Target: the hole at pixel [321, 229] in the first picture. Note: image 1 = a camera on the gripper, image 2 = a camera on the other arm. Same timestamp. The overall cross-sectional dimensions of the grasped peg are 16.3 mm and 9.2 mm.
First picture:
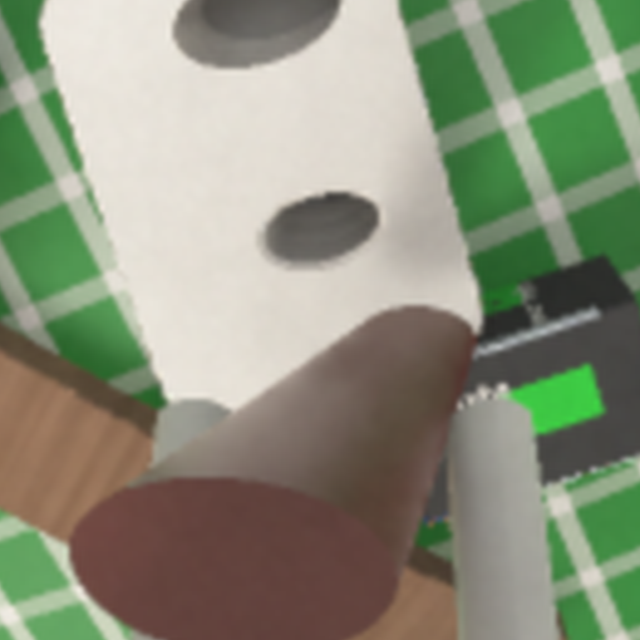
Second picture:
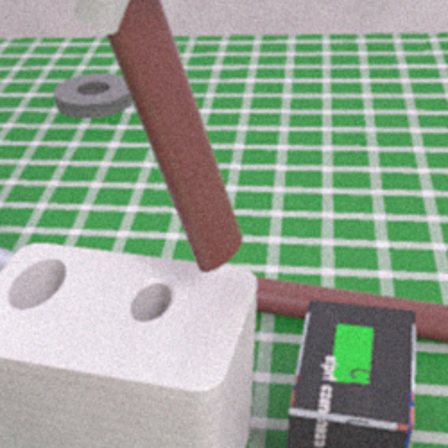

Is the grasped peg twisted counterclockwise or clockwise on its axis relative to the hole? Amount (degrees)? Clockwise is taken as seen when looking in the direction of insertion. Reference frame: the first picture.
16° clockwise
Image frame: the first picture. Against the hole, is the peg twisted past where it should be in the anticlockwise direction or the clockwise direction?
clockwise
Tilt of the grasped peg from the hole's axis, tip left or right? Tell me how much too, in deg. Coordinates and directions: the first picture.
8° right
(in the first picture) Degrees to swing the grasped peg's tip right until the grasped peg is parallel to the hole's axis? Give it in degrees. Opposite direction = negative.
-8
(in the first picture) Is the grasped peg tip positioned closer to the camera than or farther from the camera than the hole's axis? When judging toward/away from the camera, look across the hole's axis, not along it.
Farther
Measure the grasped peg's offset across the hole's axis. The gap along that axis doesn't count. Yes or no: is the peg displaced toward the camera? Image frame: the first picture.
No
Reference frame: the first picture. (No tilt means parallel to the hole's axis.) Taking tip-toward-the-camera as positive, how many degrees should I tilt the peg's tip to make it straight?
16 degrees
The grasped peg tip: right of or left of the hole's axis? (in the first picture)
Right
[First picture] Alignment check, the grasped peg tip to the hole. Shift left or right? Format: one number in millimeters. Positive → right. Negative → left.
-12.2
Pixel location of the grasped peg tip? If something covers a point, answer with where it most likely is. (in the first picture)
(416, 339)
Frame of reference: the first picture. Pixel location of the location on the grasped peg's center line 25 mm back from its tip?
(397, 363)
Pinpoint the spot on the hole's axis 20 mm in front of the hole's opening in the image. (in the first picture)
(318, 275)
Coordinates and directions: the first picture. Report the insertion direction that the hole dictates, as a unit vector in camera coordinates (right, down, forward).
[0.00, -0.21, 0.98]
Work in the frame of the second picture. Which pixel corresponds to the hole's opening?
(151, 299)
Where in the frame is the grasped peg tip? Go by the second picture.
(220, 251)
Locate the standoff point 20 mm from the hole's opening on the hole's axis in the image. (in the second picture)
(147, 230)
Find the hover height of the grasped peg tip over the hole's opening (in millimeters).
10.4
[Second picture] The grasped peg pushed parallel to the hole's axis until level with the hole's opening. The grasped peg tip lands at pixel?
(220, 286)
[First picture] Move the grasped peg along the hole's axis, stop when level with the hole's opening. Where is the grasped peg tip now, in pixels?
(412, 312)
